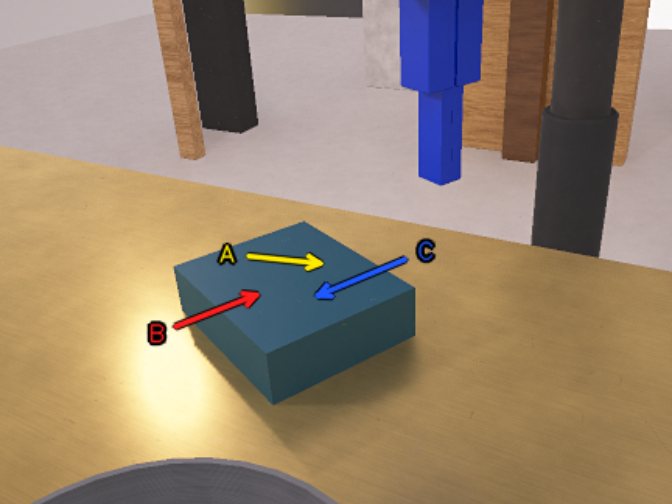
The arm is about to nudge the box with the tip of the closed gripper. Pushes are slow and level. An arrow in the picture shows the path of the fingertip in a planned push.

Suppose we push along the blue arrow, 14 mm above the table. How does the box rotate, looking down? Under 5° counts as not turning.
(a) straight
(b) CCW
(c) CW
a
